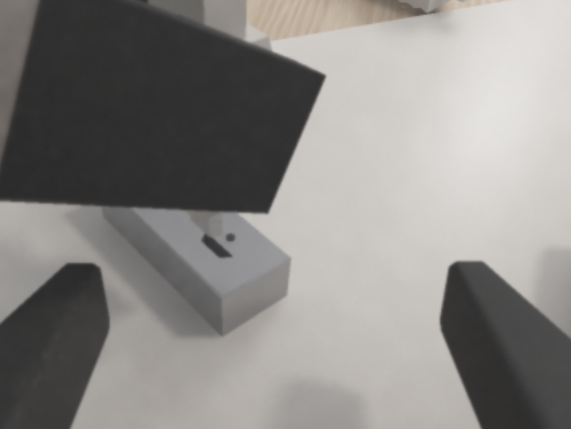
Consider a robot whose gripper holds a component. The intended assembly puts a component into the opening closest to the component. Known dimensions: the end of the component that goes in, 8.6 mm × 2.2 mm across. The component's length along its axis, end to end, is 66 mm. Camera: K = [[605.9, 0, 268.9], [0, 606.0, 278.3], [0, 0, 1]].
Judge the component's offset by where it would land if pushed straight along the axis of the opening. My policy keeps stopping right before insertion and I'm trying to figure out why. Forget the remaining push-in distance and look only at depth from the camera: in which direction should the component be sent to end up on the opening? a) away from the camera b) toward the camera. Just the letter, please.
a
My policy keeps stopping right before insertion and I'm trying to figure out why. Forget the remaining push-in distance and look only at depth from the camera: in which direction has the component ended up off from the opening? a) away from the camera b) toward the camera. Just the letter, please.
b
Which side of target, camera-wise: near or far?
Near.
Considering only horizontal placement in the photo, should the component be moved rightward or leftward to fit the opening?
It should be moved rightward.
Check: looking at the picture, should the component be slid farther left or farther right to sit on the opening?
Farther right
